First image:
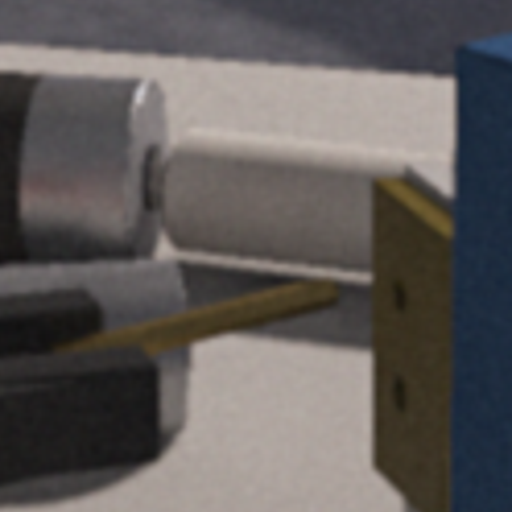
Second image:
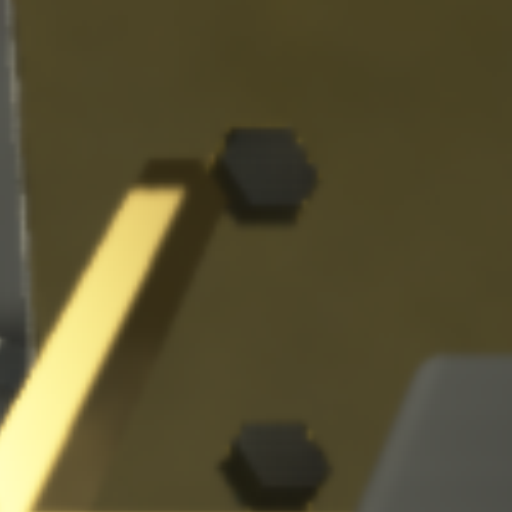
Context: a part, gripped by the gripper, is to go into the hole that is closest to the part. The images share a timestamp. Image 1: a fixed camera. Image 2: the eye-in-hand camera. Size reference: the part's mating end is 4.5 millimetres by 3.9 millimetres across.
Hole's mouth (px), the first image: (399, 293)
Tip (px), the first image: (334, 290)
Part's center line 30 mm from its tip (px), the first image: (122, 345)
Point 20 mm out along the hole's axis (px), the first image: (258, 310)
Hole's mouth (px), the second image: (261, 176)
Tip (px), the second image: (178, 197)
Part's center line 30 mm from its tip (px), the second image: (37, 482)
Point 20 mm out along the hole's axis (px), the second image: (188, 271)
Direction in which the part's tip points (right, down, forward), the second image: [0.00, -0.41, 0.91]
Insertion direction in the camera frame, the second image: [0.00, -0.28, 0.96]
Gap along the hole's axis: 8 mm
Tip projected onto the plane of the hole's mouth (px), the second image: (210, 162)
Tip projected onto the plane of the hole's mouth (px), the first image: (393, 283)
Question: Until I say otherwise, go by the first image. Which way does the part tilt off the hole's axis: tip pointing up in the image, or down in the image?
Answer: Up
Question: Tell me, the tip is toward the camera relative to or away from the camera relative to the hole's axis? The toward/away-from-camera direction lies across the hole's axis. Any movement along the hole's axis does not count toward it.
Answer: Away
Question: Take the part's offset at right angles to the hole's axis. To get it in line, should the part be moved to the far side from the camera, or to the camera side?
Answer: To the camera side, 2 mm.
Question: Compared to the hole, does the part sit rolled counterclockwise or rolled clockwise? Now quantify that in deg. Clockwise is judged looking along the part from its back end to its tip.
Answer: 0°
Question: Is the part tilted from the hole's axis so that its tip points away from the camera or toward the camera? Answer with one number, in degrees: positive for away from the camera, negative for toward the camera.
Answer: -3
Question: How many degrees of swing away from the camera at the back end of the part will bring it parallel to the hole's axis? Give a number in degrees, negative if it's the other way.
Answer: -3
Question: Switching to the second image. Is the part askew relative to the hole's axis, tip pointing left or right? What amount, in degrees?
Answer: 0°
